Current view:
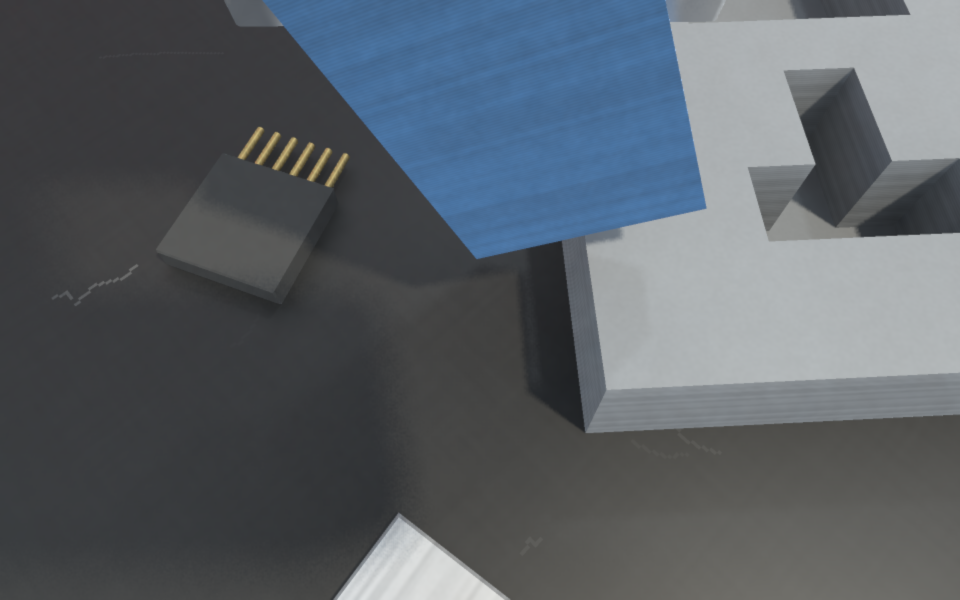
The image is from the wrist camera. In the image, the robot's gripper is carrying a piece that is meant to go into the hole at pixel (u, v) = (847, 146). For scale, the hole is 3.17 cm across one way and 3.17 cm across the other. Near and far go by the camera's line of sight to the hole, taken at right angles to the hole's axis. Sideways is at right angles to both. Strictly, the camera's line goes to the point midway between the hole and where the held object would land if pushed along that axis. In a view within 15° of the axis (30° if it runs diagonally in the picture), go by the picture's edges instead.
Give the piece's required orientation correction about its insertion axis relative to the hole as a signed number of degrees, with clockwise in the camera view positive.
-2°
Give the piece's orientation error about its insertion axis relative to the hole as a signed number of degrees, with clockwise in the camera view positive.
2°
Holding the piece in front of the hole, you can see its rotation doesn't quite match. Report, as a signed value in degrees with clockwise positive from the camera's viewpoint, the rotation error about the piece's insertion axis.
+2 degrees
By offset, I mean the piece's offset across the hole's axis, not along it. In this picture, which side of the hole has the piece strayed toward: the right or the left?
It has strayed toward the left.
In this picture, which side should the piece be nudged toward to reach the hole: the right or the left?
It should be nudged toward the right.
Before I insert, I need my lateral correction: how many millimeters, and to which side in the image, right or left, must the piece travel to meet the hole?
34 mm, right
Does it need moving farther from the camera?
Yes.
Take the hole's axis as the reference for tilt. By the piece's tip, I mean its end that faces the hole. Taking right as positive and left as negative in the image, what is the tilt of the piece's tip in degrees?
19°
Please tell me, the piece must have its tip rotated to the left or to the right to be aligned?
To the left.
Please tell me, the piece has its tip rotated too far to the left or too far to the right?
Too far to the right.
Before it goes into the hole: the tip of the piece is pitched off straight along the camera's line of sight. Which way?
Away from the lens
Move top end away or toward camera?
away
